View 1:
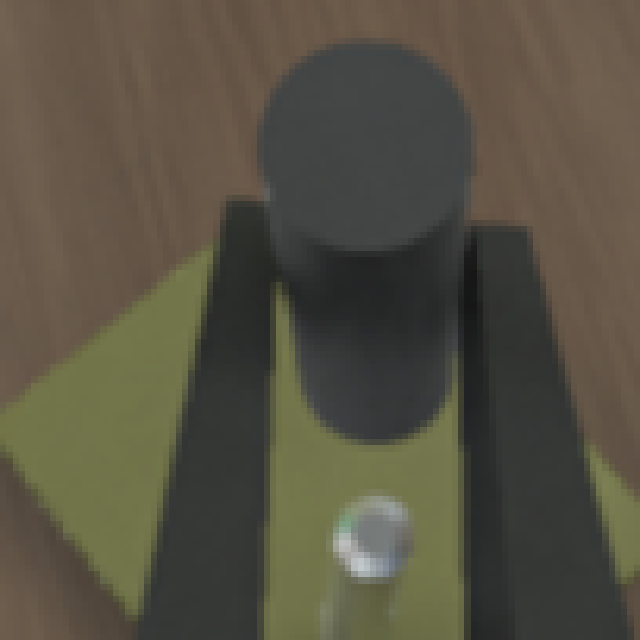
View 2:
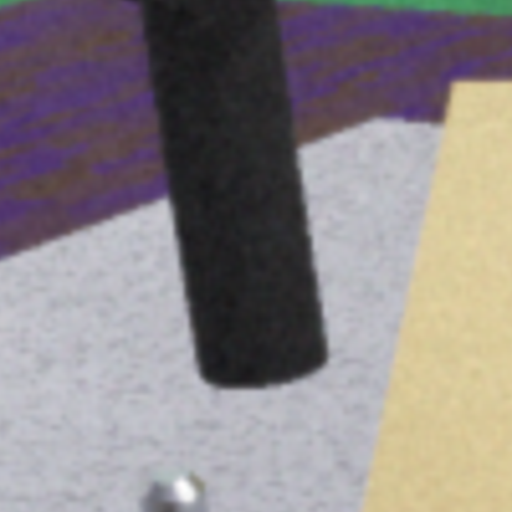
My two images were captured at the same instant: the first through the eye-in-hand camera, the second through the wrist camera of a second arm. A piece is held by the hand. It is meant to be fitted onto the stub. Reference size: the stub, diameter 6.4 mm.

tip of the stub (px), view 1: (375,534)
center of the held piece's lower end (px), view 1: (376,366)
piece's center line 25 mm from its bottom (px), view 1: (373,299)
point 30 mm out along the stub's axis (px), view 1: (391,458)
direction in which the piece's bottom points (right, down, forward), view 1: [0.01, 0.39, 0.92]
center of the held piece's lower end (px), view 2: (264,367)
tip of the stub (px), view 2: (170,475)
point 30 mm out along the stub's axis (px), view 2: (134,158)
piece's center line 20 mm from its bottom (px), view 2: (231,161)
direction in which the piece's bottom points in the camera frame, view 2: [0.10, 0.98, 0.18]
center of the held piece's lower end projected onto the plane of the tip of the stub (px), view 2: (272,439)
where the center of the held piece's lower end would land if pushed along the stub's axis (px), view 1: (373,386)
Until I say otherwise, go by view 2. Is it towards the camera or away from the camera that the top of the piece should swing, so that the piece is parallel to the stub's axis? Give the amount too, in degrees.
1 degree towards
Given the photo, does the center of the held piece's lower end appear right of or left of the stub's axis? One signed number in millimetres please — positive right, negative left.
9.9
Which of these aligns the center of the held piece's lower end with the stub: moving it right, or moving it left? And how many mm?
9.9 mm left
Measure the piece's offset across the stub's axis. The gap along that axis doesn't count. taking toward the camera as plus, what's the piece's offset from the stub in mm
-6.4 mm
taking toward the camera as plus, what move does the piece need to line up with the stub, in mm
+6.4 mm
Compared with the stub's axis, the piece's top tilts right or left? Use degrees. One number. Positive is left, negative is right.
3
